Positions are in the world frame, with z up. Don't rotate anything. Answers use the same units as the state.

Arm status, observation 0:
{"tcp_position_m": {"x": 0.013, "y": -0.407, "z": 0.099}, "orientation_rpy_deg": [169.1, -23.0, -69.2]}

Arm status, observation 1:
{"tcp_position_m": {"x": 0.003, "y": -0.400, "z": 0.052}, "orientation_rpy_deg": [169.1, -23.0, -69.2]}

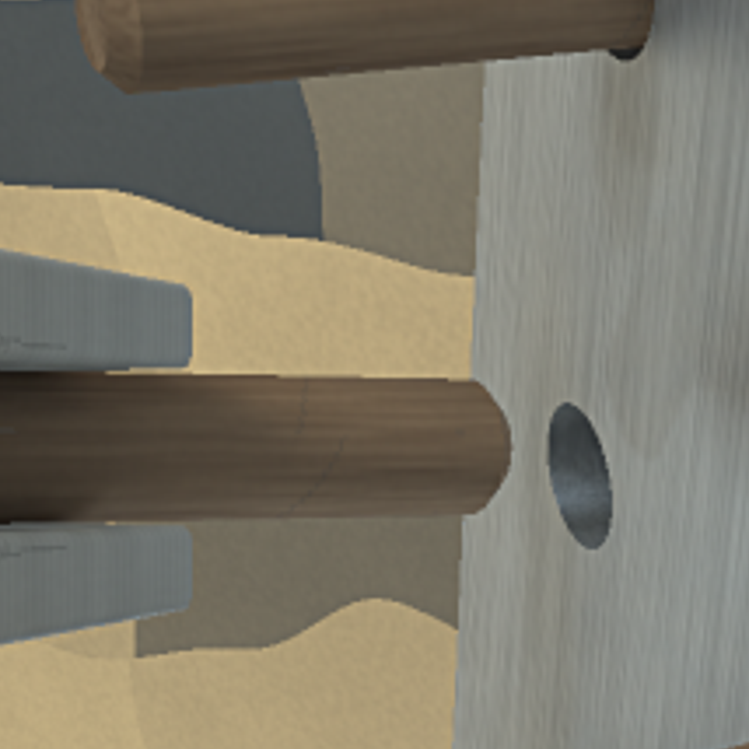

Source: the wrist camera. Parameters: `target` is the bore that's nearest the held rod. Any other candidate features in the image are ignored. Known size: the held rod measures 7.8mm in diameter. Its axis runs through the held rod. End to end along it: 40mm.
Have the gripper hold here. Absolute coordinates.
{"x": 0.003, "y": -0.400, "z": 0.052}
